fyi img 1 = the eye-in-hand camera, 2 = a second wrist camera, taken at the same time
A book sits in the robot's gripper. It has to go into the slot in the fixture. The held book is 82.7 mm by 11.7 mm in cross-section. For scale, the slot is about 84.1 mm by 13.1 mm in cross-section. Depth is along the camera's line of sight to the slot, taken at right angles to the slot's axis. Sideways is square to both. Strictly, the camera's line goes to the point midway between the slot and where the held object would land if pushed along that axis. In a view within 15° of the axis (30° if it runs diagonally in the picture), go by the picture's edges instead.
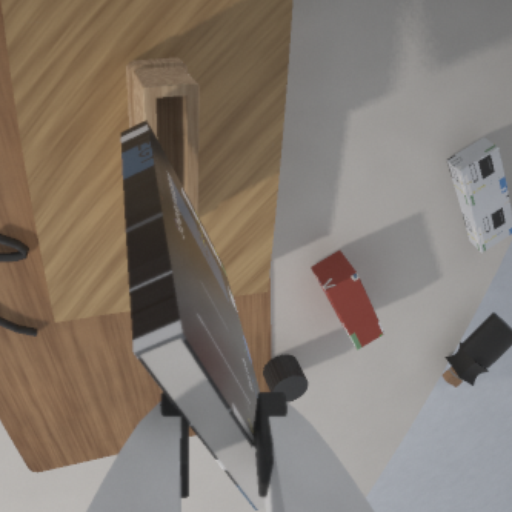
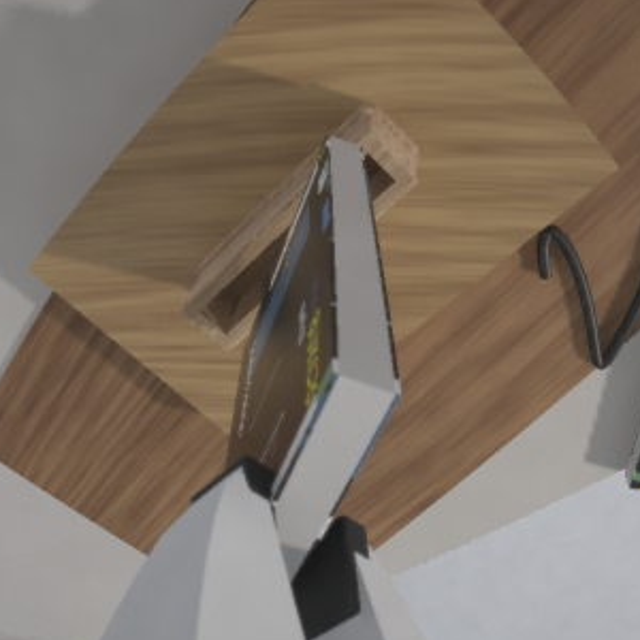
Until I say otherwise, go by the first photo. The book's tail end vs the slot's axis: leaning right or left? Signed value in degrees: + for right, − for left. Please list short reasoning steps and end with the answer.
Tip at (176, 203)
50 mm back along its center line: (190, 267)
If it were straight, that would be at (203, 265)
The difference has a component of 12.8 px left
At about 2.72 px/mm, that's 12.8 / 2.72 = 4.7 mm
Its tail end leans asin(4.7 / 50) = 5° that way, so its tip points right
Final answer: -5
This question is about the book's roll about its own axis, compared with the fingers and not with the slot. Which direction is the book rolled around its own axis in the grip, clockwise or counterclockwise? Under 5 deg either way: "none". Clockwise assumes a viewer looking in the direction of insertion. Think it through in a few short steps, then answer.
Across its tip, its midline runs from (164, 208) to (188, 197)
Square in the fingers, that would run from (163, 204) to (189, 202)
So it's rolled about 24° counterclockwise
Final answer: counterclockwise
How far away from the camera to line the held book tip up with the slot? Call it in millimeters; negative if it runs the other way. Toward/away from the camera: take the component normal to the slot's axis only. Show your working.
The first photo: tip at (176, 203), slot at (173, 184)
The second photo: tip at (298, 254), slot at (292, 248)
Let g be the gap along the axis, d the offset away from the first photo's camera, and s the offset to the right in the first photo
s ≈ -2.0 mm
In the first photo it looks 8.2 mm out along the axis: 0.47 g + 0.88 d + 0.01 s = 8.2
In the second photo it looks 1.1 mm out along the axis: 0.38 g - 0.91 d - 0.13 s = 1.1
Solving: g = 10.8 mm, d = 3.6 mm
Final answer: -3.6
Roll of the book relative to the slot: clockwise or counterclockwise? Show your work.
Across its tip, its midline runs from (164, 208) to (188, 197)
Matched to the slot, that would run from (163, 204) to (189, 202)
So it's rolled about 24° counterclockwise
Final answer: counterclockwise
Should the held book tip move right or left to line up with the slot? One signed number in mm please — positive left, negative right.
-2.0
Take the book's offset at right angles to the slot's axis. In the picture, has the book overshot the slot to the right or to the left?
It has overshot to the left.
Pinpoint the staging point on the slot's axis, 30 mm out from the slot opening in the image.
(187, 215)
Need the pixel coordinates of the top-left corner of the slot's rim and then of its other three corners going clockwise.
(155, 97), (187, 95), (187, 259), (161, 262)
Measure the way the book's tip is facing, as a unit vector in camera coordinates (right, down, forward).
[-0.12, -0.72, 0.68]
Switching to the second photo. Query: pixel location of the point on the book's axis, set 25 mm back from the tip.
(296, 289)
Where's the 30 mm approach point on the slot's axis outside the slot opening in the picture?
(281, 284)
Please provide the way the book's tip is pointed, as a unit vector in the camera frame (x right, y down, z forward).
[0.09, -0.66, 0.75]
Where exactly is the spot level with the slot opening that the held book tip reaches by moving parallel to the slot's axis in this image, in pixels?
(302, 242)
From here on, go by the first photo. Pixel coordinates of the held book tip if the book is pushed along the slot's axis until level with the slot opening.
(172, 192)
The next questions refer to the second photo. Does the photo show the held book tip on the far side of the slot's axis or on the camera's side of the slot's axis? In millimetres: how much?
3.2 mm to the camera's side
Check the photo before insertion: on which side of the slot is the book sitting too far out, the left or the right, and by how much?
The right, 2.5 mm
